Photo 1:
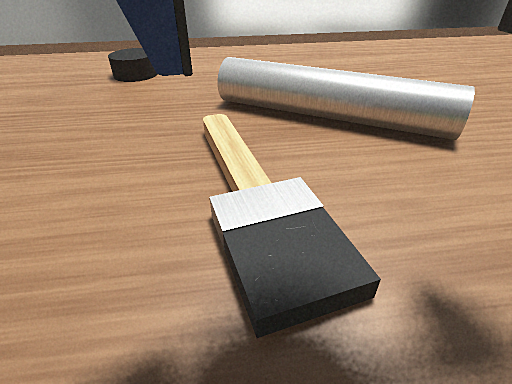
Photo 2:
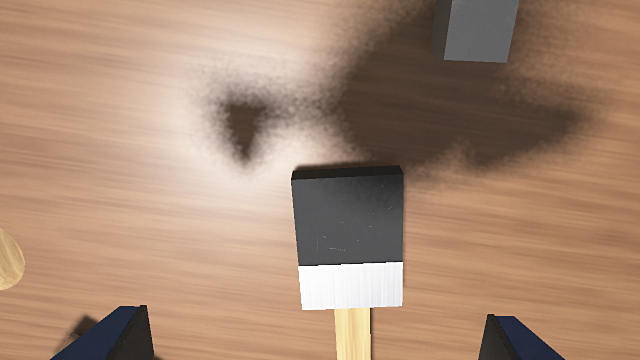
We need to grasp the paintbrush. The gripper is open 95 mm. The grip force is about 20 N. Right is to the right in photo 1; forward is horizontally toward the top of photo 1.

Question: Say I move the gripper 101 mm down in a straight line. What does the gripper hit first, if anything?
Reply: The table
